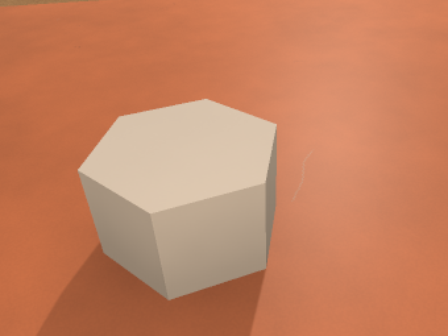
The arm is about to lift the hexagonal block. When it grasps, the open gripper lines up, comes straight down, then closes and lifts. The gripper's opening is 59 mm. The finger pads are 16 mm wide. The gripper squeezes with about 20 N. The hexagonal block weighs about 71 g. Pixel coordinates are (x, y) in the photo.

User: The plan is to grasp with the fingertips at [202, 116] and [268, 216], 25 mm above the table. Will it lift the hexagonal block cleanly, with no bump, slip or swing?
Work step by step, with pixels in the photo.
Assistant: Way in: clear.
The fingers overlap it by 8 mm from their tips.
Width at the pads: 51 mm
Once gripped, the pads press on it head-on.
Weight: about 71 g
Center of mass: [189, 189], 14 mm horizontally from the middle of where it's gripped
The pads can hold that.
Answer: Yes
